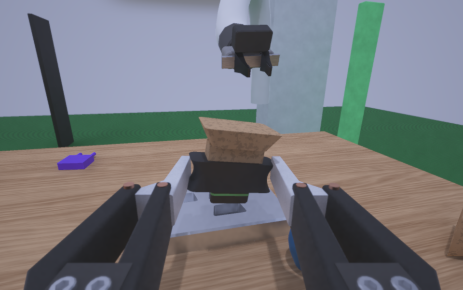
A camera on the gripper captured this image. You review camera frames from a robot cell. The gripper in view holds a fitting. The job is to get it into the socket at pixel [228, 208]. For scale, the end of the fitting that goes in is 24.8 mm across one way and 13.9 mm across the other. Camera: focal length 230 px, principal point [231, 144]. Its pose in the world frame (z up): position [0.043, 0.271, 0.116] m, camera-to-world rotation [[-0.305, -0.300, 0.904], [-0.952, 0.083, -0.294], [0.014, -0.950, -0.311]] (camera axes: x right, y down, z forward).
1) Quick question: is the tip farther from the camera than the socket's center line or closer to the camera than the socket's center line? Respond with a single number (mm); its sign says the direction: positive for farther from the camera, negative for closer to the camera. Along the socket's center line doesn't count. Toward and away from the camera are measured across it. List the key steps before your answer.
Tip at [226, 198], socket at [228, 208]
Gap along the axis ≈ 21.1 mm
Pushed straight in, it lands at [226, 225]
Its miss has a component of 16.6 px closer to the camera
Scale that way ≈ 0.84 px/mm
Offset = 16.6 / 0.84 = 19.8 mm
=> -19.8
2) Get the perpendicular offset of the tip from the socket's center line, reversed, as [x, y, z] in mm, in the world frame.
[18.5, -7.1, 0.0]
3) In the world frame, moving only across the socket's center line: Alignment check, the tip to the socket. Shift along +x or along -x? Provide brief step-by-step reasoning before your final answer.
Move right ≈ 1.3 mm, along [-0.30, -0.96, 0.00]
Move farther from the camera ≈ 19.8 mm, along [0.96, -0.30, 0.00]
x: 1.3 × -0.3 + 19.8 × 0.96 = 18.6 mm
=> +x
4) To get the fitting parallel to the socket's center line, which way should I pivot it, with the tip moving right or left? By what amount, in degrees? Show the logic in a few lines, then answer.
Tip at [226, 198]
30 mm back along its center line: [234, 155]
If it were straight, that would be at [227, 155]
The difference has a component of 6.8 px right
At about 1.62 px/mm, that's 6.8 / 1.62 = 4.2 mm
Its top leans asin(4.2 / 30) = 8° that way, so its tip points left
=> right, 8 deg
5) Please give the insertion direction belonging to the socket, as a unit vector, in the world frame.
[0.00, 0.00, -1.00]
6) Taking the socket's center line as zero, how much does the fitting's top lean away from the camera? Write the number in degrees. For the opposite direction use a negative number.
2
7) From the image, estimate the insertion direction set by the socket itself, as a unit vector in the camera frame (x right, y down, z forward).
[-0.01, 0.95, 0.31]
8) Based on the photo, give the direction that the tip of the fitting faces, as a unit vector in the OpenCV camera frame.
[-0.15, 0.95, 0.27]
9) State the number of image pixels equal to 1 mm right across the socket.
1.3
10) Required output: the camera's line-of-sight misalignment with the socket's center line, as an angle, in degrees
56 deg
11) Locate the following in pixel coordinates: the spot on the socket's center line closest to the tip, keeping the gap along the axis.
[228, 183]
